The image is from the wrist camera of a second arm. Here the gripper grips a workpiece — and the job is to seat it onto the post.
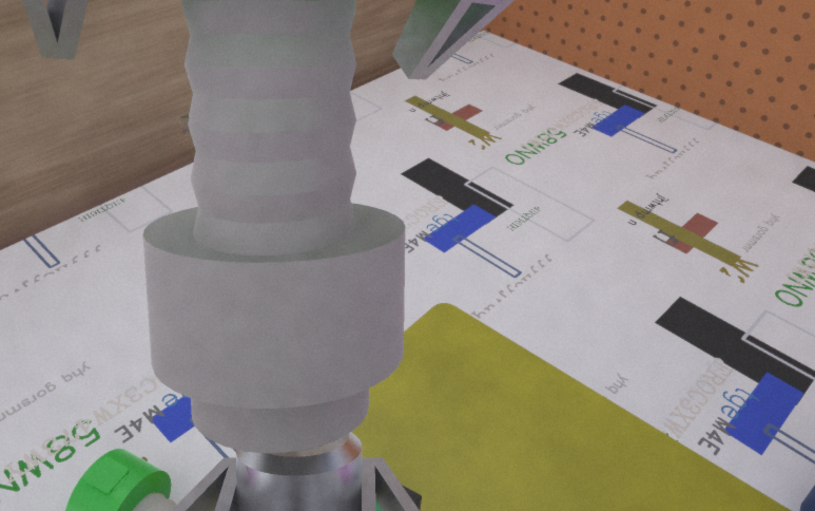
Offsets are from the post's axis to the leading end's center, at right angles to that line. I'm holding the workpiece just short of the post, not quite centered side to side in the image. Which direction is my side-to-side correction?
Rightward.
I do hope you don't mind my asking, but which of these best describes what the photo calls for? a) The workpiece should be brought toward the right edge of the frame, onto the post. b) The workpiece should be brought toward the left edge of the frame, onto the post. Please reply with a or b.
a
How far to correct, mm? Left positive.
-3 mm
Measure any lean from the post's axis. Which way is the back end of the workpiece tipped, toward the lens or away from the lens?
Toward the lens
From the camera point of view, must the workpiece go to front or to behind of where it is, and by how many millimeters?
To behind, 5 mm
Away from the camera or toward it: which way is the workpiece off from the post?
toward
